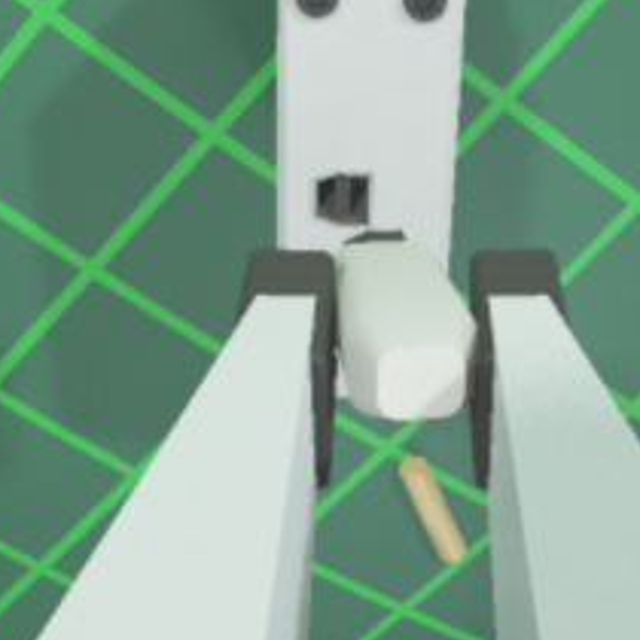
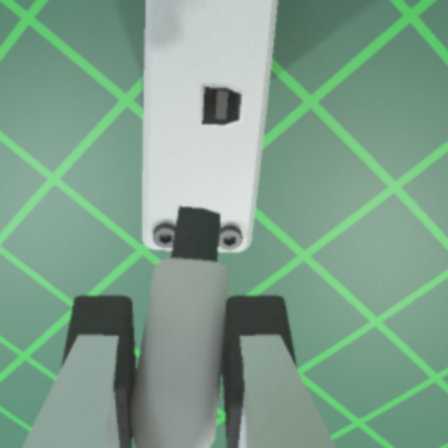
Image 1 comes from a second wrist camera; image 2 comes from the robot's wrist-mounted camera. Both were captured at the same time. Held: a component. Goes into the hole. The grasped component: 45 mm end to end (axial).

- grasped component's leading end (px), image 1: (372, 261)
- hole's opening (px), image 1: (341, 199)
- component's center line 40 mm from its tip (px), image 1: (414, 366)
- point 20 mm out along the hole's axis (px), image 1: (335, 273)
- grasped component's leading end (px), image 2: (199, 221)
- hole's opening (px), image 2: (221, 106)
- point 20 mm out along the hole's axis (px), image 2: (227, 150)
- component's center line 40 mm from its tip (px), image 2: (171, 437)
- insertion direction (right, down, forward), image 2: [0.00, -0.60, 0.80]
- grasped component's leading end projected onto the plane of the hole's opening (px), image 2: (196, 143)
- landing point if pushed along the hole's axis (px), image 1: (376, 147)
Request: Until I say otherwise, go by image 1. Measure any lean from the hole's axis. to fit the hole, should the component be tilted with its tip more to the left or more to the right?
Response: right
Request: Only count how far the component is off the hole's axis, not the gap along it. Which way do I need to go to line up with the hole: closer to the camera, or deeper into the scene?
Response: Deeper into the scene.
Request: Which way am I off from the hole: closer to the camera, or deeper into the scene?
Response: Closer to the camera.
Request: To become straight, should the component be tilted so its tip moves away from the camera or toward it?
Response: It should be tilted so its tip moves toward the camera.
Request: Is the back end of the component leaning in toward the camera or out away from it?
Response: toward
